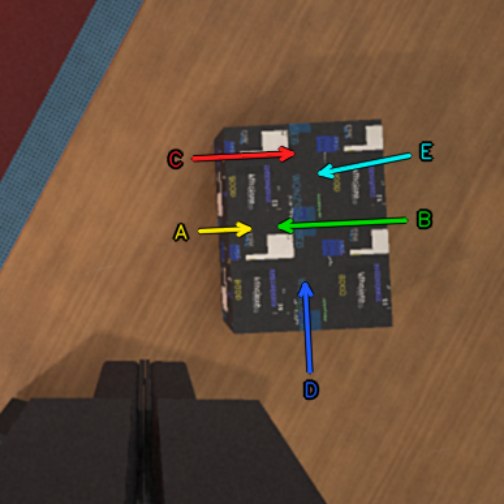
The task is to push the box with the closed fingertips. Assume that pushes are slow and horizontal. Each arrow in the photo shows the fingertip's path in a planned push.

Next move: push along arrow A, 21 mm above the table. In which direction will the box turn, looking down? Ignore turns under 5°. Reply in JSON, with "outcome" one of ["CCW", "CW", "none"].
{"outcome": "none"}
